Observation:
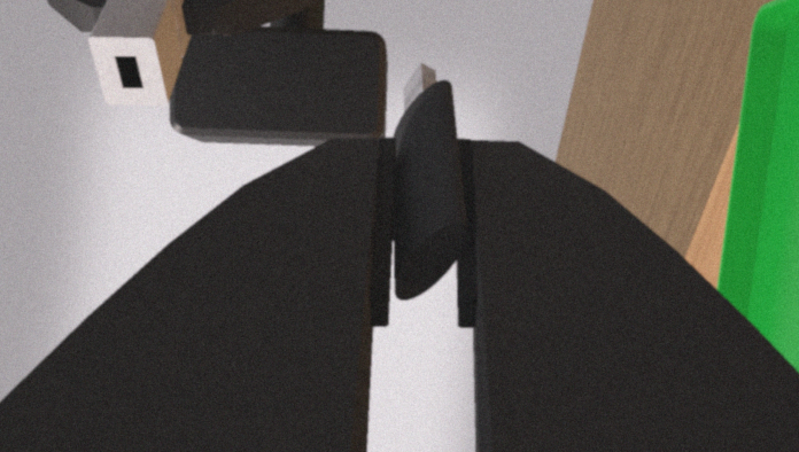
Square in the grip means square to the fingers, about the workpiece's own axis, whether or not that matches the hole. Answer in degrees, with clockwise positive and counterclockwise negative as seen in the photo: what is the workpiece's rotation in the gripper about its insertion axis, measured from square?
+31°

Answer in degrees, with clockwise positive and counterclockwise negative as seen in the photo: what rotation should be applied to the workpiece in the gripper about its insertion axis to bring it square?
-31°

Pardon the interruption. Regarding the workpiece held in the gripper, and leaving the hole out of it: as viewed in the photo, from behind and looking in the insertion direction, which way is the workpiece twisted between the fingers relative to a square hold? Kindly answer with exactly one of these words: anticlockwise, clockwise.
clockwise

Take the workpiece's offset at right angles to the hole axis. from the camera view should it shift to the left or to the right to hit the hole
to the left

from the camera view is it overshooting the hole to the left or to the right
to the right

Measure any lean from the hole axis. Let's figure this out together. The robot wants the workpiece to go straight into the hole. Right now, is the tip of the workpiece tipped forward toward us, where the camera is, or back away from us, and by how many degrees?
Back away from us, 3 degrees.

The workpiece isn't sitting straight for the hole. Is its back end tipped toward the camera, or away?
Toward

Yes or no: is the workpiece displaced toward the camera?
Yes

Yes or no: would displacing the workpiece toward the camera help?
No

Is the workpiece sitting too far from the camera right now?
No

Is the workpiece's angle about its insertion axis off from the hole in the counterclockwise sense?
No.

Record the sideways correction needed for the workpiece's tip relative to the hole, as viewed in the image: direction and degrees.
Right, 2°

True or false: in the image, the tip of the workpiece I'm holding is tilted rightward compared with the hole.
False

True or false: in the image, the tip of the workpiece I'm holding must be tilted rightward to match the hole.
True
